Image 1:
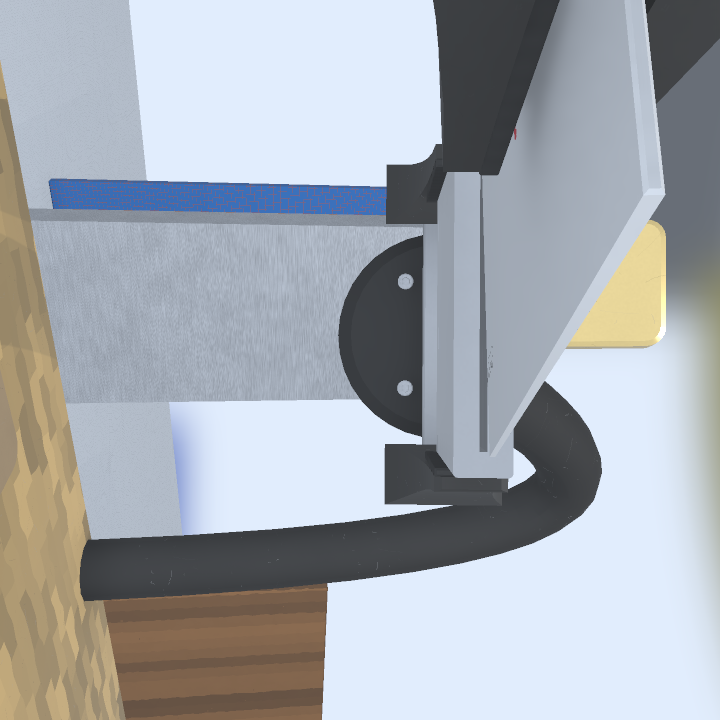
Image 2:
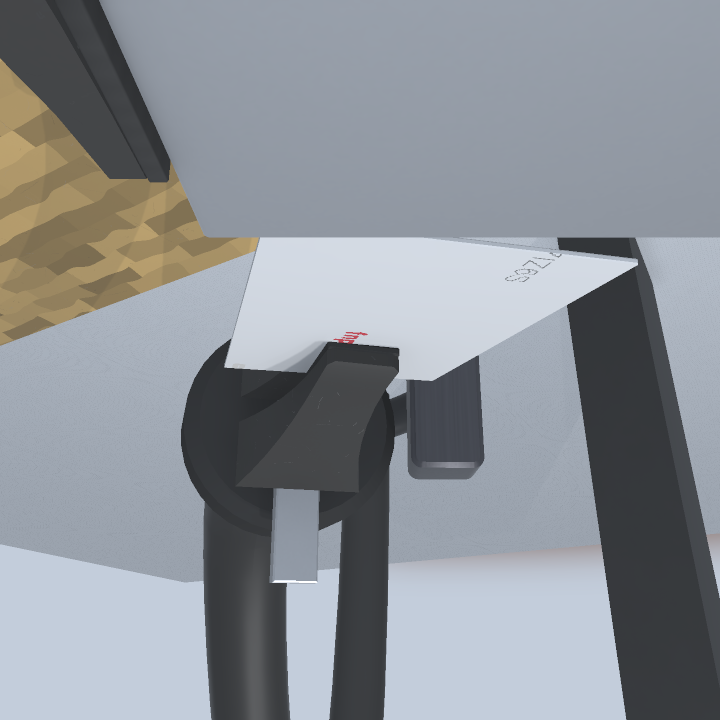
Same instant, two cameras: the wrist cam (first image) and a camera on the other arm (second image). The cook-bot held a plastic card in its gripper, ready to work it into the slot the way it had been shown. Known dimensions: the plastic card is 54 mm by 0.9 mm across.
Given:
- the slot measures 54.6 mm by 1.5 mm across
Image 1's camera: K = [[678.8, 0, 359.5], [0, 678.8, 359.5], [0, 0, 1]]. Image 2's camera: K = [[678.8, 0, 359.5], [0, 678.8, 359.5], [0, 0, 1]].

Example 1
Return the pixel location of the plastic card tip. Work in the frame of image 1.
[488, 301]
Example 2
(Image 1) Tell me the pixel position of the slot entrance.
[483, 311]
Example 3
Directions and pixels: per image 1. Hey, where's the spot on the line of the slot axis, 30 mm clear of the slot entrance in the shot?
[514, 293]
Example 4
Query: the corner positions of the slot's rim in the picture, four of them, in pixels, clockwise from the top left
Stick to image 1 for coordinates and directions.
[480, 175], [488, 175], [487, 448], [479, 447]
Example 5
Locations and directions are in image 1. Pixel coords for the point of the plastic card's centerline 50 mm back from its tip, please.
[523, 132]
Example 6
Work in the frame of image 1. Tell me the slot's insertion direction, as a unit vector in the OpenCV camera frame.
[0.03, 0.02, 1.00]
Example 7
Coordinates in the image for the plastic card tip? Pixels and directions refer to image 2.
[465, 240]
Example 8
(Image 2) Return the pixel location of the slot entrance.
[488, 192]
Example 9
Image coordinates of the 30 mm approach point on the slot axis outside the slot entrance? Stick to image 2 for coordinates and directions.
[453, 297]
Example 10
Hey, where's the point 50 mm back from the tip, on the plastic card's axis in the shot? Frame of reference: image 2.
[368, 336]
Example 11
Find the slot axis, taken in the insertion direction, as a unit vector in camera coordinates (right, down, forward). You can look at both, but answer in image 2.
[0.00, -0.31, -0.95]
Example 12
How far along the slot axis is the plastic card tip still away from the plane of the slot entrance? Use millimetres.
14.3 mm
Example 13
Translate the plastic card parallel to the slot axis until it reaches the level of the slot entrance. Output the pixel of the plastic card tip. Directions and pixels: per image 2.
[483, 181]
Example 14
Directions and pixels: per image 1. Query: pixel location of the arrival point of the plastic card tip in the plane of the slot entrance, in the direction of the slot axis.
[476, 309]
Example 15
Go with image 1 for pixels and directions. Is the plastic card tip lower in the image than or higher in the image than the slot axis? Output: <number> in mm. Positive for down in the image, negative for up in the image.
-0.5
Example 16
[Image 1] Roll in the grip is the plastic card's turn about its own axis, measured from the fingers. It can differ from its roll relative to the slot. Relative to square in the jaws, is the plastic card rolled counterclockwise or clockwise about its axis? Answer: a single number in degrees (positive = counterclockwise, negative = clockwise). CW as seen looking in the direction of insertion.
-1
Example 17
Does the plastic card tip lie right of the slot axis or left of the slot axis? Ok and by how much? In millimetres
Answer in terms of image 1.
Left, 1.4 mm
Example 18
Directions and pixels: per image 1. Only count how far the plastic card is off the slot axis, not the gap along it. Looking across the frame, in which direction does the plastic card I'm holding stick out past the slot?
To the left.
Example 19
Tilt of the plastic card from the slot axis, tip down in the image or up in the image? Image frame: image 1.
Down
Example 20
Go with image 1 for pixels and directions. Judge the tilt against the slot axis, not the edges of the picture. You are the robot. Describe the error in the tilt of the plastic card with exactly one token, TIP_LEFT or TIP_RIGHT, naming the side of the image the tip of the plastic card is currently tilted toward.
TIP_RIGHT
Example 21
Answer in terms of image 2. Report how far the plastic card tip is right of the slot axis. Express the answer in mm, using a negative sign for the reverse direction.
-0.9
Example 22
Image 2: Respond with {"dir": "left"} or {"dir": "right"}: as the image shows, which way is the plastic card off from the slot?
{"dir": "left"}
